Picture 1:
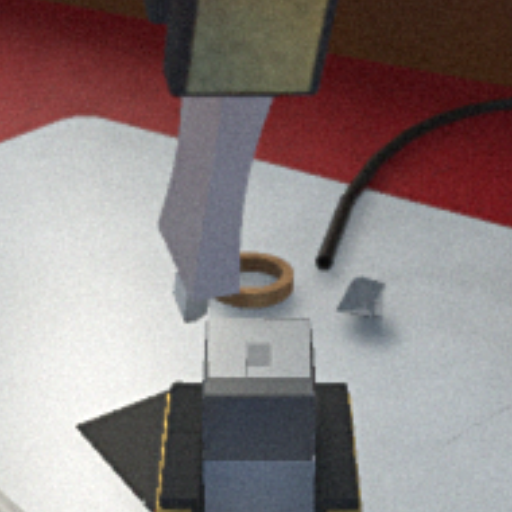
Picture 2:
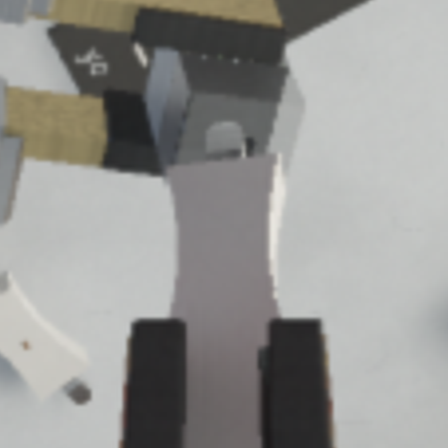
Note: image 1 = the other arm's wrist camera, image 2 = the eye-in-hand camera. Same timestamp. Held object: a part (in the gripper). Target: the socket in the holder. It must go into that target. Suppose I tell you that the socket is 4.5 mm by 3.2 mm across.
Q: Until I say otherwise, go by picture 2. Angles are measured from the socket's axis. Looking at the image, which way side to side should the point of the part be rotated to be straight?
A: Left
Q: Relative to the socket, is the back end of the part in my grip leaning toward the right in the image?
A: No
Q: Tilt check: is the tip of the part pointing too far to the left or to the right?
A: right
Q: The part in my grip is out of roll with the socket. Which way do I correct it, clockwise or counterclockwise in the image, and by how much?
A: Clockwise, by 23°.
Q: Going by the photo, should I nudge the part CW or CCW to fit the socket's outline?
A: Nudge it 23° CW.
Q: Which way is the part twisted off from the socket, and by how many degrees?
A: Counterclockwise, 23°
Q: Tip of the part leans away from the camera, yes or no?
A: No
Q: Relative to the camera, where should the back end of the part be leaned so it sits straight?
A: Toward the camera
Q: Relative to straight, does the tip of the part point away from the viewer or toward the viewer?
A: toward
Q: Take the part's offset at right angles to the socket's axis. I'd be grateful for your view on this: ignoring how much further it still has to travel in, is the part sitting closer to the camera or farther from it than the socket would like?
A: closer
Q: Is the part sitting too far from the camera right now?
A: No
